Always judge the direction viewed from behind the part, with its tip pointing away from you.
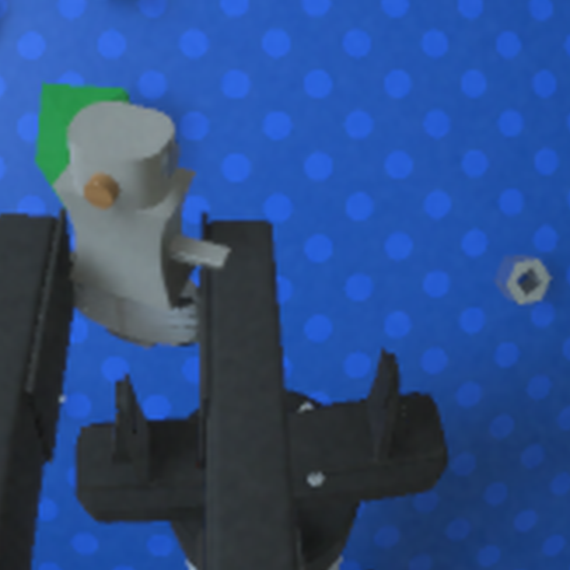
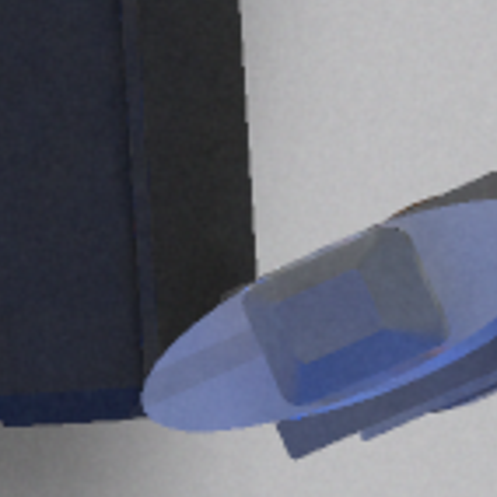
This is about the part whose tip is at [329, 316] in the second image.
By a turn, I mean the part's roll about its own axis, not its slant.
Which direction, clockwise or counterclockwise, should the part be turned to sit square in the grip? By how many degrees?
20.5° counterclockwise
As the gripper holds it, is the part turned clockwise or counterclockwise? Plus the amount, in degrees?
20.5° clockwise
